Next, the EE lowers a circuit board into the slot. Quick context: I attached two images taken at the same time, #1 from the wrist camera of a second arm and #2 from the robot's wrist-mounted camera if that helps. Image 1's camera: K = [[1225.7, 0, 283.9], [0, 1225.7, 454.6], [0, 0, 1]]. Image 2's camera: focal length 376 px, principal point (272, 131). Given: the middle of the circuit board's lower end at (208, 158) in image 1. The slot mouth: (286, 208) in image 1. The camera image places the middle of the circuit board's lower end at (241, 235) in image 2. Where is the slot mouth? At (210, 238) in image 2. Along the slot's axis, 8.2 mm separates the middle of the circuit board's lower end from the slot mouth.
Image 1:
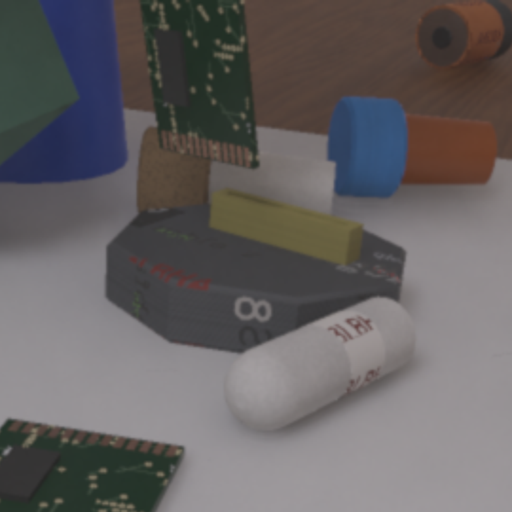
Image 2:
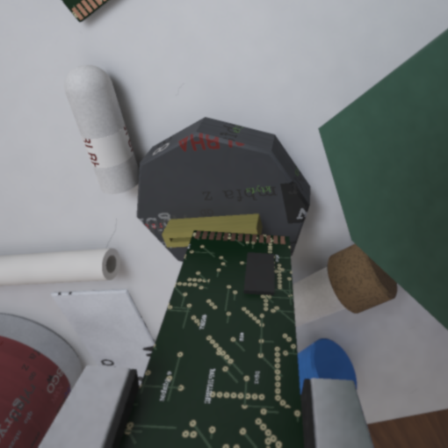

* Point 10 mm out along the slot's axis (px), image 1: (291, 157)
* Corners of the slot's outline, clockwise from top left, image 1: (225, 193), (230, 191), (350, 223), (345, 225)
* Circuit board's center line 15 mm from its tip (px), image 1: (198, 79)
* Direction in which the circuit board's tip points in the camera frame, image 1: [0.09, 0.86, 0.50]
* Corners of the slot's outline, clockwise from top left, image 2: (169, 238), (251, 233), (252, 238), (170, 242)
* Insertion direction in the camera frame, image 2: [0.11, -0.47, 0.88]
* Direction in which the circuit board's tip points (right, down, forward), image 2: [0.00, -0.33, 0.95]
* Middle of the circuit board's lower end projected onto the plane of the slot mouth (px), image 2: (246, 216)
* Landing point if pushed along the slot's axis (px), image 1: (205, 199)
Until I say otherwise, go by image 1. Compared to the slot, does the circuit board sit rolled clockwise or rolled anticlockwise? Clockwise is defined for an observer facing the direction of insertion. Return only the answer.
Clockwise
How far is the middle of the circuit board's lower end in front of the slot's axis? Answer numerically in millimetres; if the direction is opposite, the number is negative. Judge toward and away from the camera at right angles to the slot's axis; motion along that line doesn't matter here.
0
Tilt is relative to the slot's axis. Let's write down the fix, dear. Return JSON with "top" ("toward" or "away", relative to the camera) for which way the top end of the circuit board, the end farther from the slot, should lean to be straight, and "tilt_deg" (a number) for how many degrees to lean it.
{"top": "away", "tilt_deg": 2.7}
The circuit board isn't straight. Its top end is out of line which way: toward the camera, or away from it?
toward
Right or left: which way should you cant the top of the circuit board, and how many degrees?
Right, 10.6 degrees
